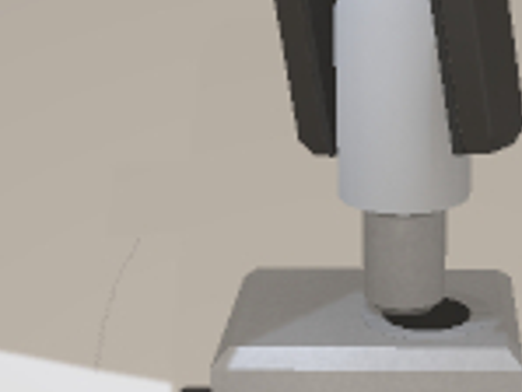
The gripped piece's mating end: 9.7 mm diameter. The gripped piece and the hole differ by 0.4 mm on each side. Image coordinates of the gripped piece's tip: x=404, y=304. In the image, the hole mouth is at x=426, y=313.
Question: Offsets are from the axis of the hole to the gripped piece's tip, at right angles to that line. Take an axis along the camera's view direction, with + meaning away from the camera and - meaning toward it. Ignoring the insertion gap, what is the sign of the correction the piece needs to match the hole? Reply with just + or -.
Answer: -
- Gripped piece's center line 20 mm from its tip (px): x=403, y=143
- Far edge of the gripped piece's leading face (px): x=404, y=293
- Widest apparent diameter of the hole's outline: 89 px
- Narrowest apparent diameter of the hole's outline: 35 px
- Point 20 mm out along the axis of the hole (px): x=426, y=150

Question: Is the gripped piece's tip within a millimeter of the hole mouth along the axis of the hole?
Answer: Yes
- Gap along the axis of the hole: 0.2 mm
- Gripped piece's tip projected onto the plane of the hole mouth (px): x=404, y=305
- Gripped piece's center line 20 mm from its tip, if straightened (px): x=403, y=143
